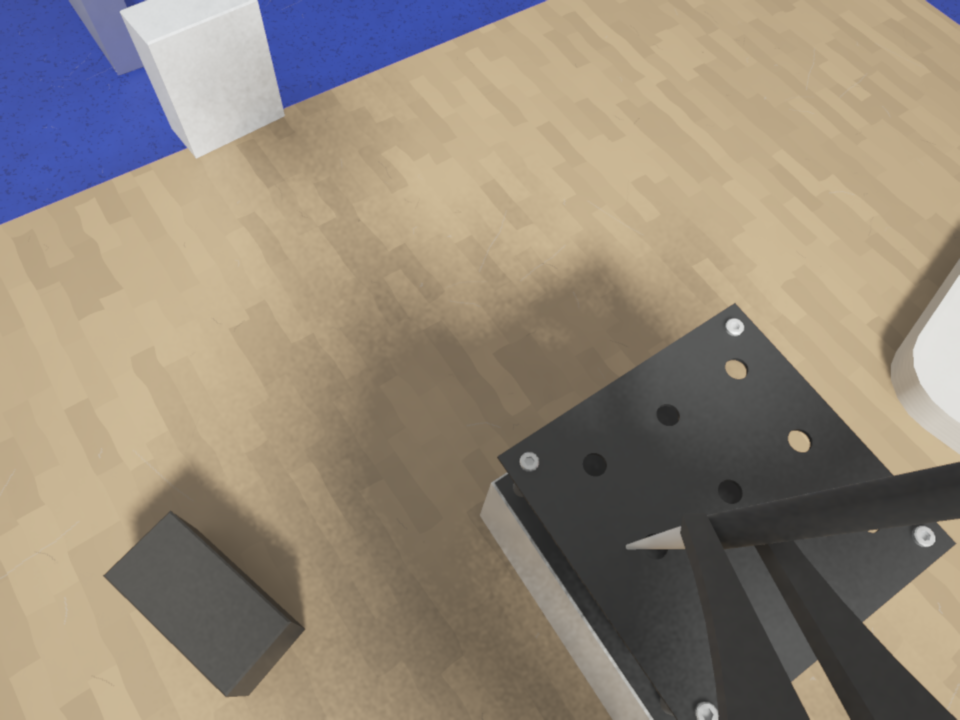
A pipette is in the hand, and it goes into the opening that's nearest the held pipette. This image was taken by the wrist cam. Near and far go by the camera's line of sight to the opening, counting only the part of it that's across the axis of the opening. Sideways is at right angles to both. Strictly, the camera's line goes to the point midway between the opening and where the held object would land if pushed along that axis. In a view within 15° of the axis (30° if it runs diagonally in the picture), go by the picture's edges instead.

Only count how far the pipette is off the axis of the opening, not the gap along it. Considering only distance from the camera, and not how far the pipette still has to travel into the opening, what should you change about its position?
Move it farther from the camera
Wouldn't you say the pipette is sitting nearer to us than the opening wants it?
Yes
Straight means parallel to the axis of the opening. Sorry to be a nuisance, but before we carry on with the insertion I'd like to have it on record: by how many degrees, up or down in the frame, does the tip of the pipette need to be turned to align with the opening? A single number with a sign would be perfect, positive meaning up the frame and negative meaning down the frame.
-10°
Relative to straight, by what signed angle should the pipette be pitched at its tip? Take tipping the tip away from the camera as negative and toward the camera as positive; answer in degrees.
-14°
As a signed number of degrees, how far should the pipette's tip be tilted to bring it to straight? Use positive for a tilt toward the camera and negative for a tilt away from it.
-14°
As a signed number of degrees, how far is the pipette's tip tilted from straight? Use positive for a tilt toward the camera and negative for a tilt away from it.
+14°
